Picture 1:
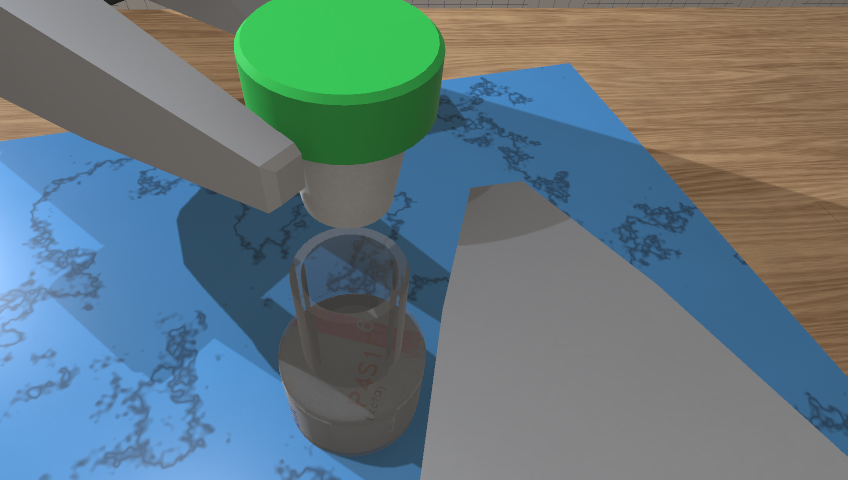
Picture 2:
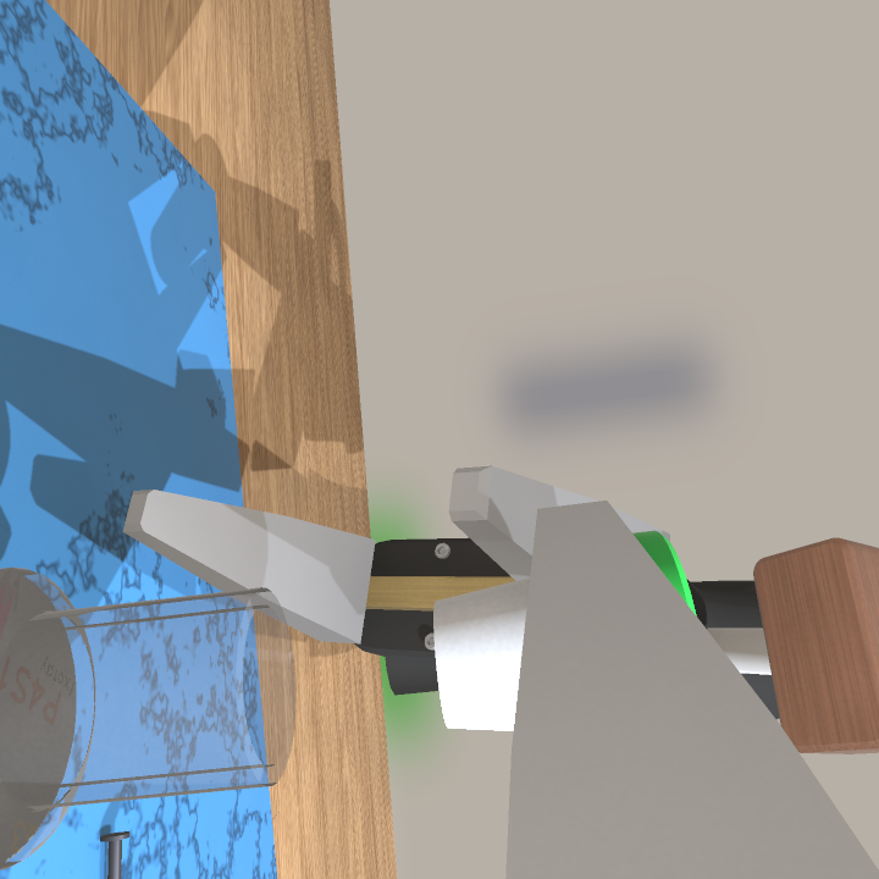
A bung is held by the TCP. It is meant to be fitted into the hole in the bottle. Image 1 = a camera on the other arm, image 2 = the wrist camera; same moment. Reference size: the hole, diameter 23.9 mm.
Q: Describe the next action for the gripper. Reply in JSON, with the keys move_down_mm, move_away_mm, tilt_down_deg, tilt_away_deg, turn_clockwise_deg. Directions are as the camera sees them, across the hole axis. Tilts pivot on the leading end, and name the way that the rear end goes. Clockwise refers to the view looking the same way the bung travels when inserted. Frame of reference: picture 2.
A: {"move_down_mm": 0.2, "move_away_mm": 0.3, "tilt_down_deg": 0, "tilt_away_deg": 0, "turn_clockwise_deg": 0}
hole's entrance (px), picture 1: (350, 271)
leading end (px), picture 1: (348, 194)
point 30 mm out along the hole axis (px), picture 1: (346, 184)
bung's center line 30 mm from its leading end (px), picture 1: (342, 65)
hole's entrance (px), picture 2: (269, 683)
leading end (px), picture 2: (442, 663)
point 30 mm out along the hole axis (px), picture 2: (462, 662)
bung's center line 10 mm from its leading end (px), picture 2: (508, 656)
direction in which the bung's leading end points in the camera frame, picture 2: [-0.99, 0.12, 0.07]
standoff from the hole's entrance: 26.9 mm
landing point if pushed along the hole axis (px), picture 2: (268, 681)
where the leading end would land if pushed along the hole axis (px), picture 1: (351, 270)

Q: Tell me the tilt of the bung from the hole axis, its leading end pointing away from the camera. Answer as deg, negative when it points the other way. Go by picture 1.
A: 0
